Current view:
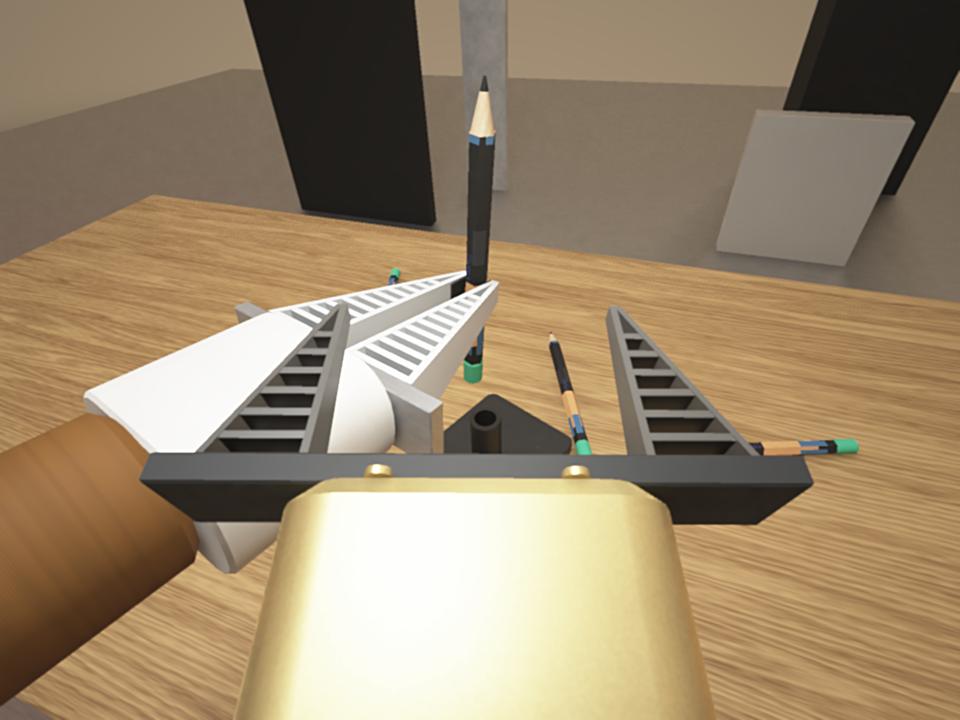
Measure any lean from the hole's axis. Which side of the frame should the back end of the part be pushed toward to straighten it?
Left

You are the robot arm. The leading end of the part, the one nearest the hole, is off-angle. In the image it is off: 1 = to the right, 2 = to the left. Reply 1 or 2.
2

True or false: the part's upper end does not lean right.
false

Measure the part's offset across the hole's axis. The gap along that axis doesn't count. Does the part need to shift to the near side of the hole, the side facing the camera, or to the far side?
far

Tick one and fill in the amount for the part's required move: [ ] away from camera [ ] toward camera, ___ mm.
Away from camera, 2 mm

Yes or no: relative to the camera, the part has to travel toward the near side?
No

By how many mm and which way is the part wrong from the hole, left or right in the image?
6 mm left

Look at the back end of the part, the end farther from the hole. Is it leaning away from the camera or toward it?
Toward it

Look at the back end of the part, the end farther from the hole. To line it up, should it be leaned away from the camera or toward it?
Away
